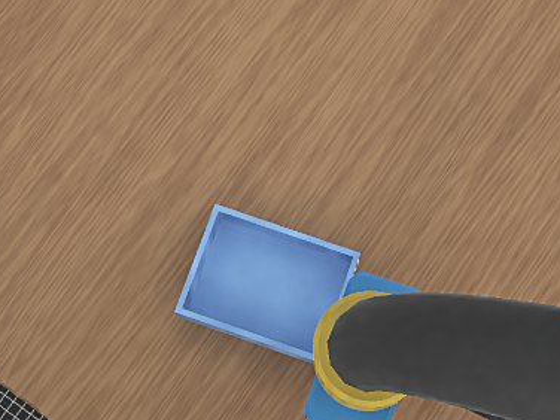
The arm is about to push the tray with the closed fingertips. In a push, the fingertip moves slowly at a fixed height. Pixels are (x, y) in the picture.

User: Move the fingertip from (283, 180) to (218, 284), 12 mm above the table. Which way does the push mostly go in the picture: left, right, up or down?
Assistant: down

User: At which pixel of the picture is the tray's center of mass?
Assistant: (269, 286)

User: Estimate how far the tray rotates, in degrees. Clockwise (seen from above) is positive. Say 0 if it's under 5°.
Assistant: -43
